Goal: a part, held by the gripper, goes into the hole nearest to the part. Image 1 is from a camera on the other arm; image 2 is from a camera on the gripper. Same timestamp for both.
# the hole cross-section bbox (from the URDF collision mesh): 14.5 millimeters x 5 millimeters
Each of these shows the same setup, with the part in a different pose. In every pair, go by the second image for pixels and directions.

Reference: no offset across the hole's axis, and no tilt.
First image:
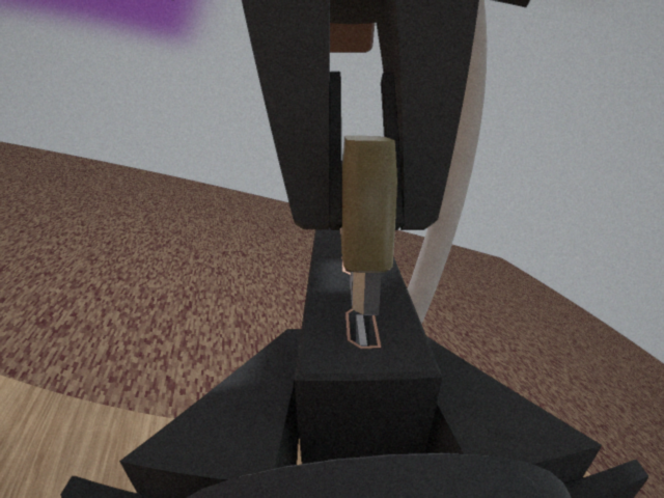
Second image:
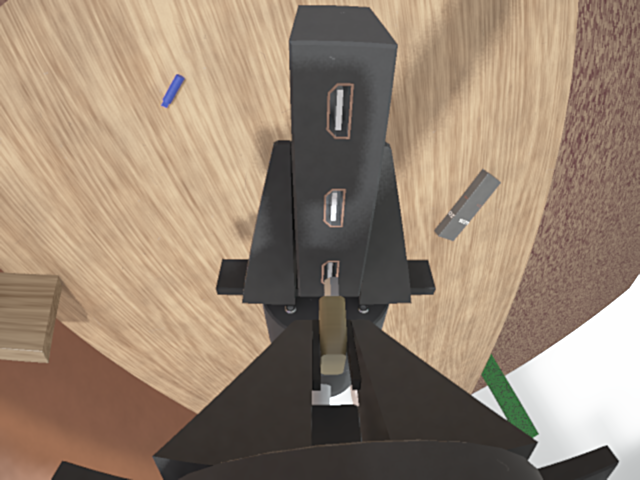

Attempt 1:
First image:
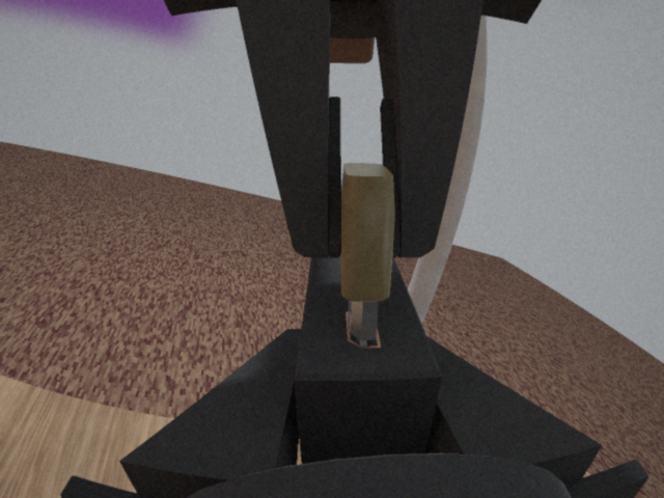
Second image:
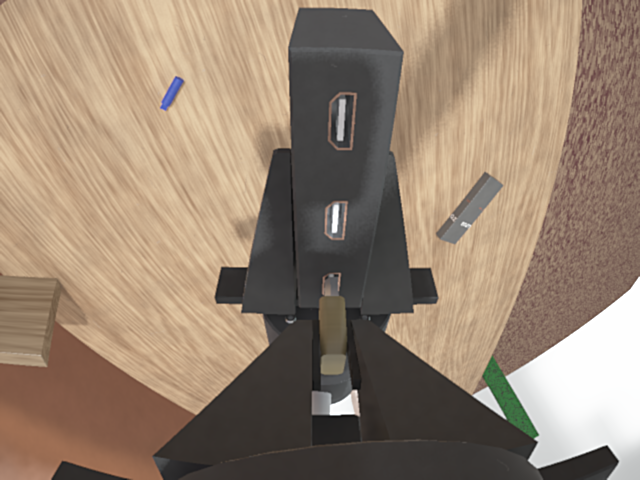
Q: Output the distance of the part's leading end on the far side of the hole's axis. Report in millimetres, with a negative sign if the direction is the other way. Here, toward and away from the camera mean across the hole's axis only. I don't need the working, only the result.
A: 0.0
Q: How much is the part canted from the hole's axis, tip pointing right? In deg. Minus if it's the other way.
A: 0
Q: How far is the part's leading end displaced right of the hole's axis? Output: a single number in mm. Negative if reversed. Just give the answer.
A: -0.2
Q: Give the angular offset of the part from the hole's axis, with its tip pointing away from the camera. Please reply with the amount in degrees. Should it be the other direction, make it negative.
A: 0
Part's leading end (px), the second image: [330, 288]
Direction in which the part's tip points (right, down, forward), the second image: [-0.01, -0.74, 0.68]

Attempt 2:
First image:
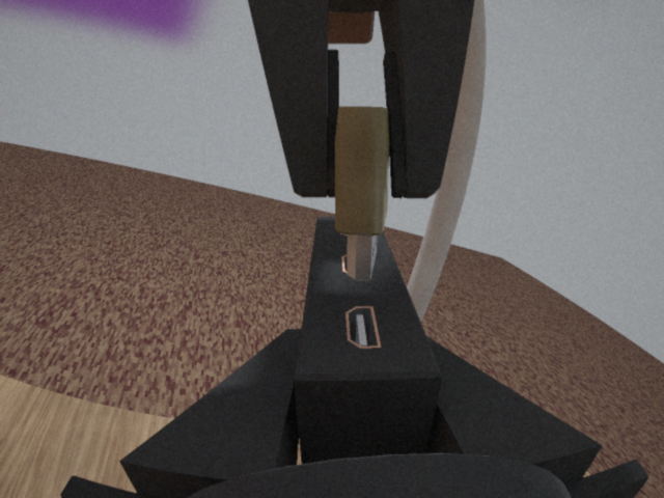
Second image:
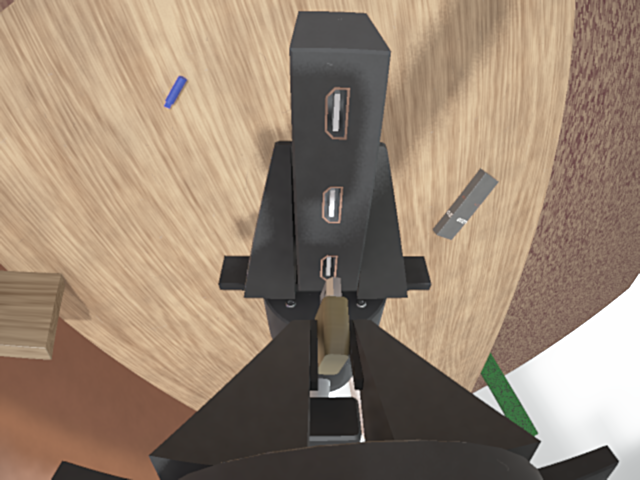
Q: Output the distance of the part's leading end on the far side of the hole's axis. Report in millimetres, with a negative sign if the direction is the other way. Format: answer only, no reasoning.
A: -3.3
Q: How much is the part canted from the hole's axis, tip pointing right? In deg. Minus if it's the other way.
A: 0
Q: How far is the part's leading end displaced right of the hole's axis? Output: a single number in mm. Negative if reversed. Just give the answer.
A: 0.1
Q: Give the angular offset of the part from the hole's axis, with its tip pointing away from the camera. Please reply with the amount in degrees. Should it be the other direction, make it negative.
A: 0
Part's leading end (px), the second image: [329, 288]
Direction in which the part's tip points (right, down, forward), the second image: [-0.01, -0.74, 0.68]

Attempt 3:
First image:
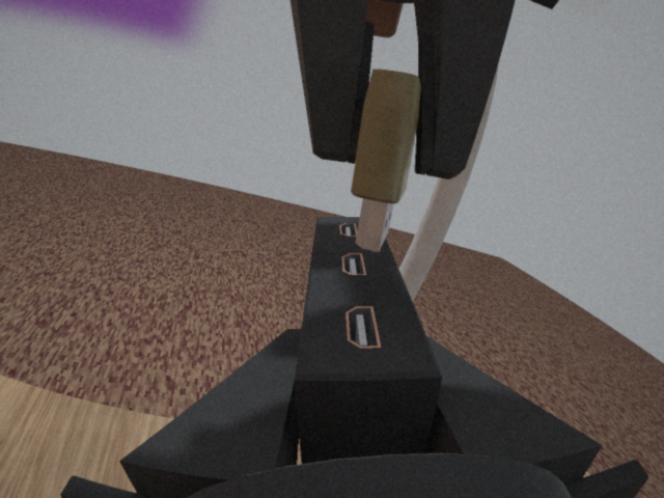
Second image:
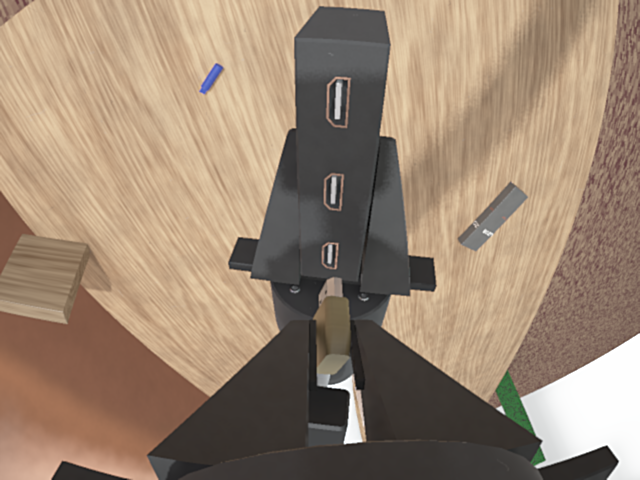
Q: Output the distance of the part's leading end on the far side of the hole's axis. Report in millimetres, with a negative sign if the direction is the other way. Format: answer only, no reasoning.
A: -2.7
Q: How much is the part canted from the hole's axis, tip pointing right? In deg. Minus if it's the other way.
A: -8
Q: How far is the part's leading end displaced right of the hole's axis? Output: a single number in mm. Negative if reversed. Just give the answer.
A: 1.5
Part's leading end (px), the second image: [329, 288]
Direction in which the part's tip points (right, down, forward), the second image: [-0.01, -0.74, 0.68]

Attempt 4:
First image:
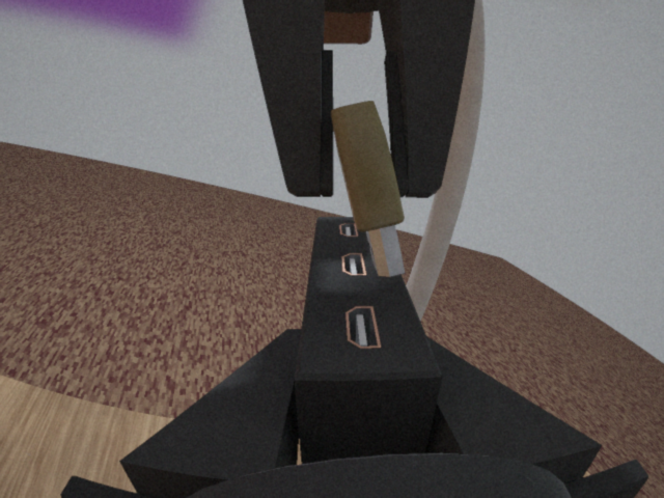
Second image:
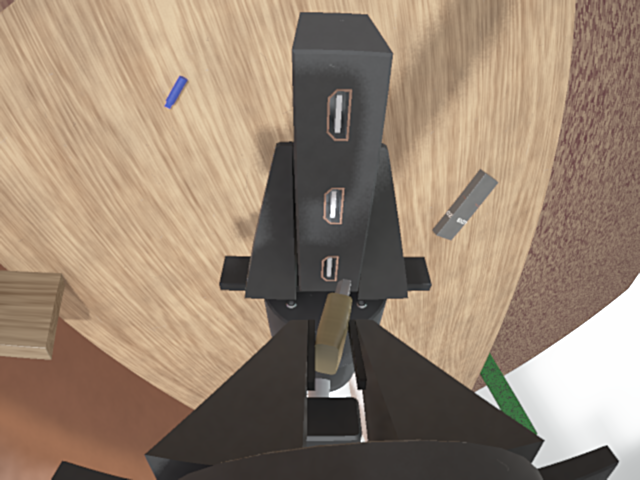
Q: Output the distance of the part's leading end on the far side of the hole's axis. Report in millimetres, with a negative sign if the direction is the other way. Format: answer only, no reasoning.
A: -1.3
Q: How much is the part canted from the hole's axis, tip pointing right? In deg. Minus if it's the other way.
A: 13
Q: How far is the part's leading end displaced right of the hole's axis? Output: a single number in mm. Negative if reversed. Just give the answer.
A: 4.7
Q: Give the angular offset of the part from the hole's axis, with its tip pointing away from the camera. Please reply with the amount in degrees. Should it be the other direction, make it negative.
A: 10
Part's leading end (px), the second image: [343, 292]
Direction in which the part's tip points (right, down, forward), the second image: [0.22, -0.60, 0.77]

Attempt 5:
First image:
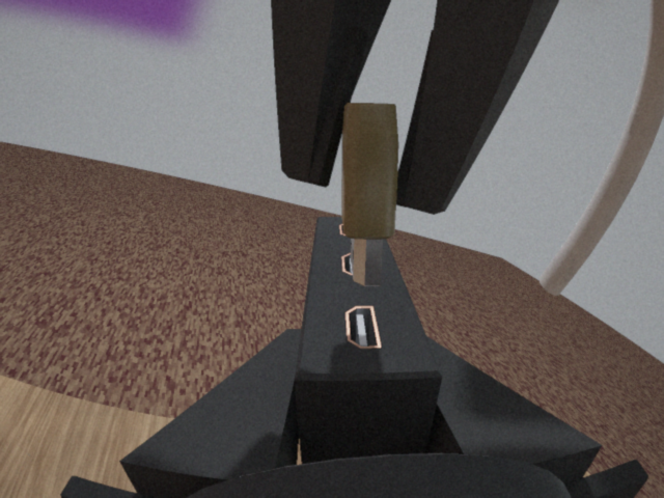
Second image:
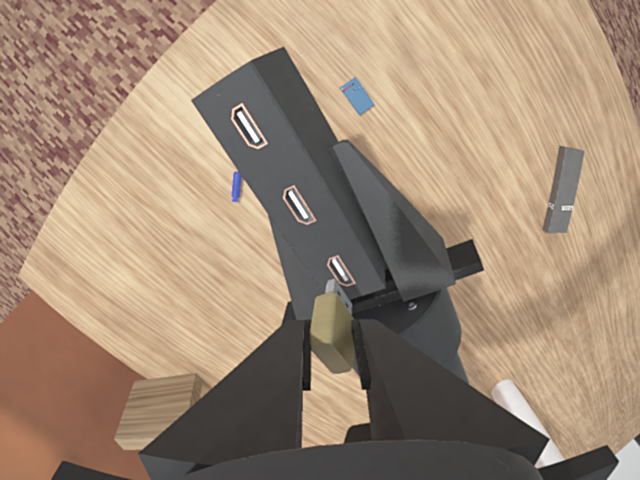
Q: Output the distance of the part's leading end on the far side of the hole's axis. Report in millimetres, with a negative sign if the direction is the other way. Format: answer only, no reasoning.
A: -0.1
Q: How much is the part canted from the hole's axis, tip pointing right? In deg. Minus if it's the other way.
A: 0
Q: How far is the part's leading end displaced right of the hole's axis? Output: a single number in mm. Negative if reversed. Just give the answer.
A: 0.0
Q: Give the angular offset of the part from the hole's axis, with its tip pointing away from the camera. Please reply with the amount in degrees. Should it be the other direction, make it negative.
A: 0
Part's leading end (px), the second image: [338, 293]
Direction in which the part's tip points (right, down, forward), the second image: [0.10, -0.58, 0.81]
